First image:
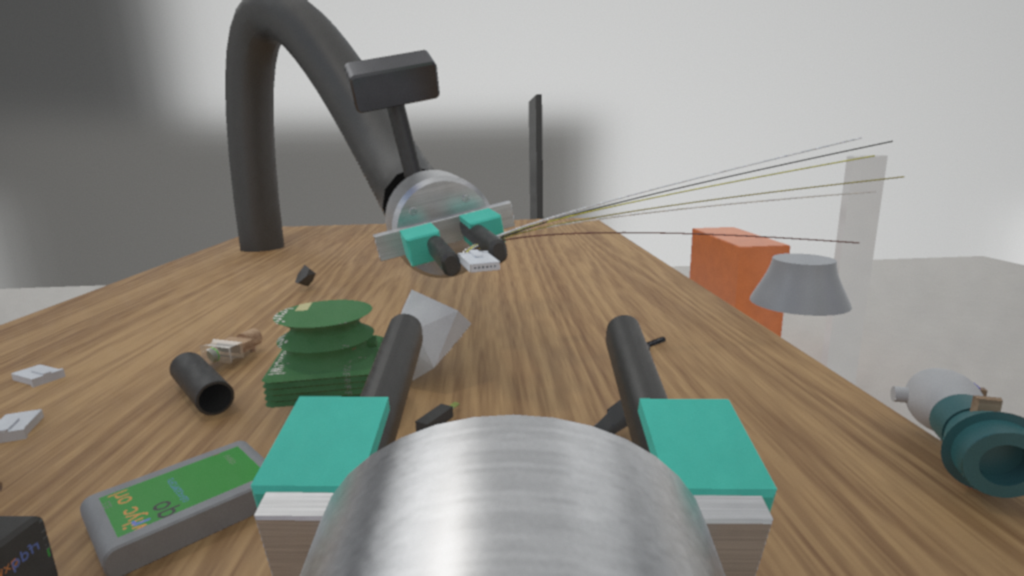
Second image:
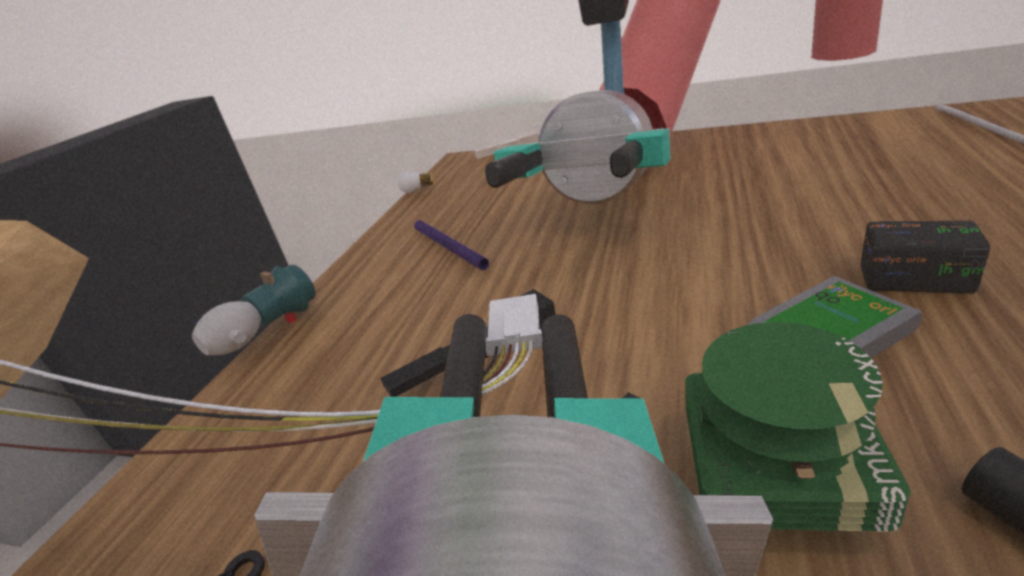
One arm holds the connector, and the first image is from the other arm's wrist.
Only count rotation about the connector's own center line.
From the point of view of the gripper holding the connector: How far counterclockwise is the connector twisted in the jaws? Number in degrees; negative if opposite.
11
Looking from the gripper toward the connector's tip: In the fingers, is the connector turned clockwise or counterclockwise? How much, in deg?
11 degrees counterclockwise
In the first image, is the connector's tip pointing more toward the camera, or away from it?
Toward
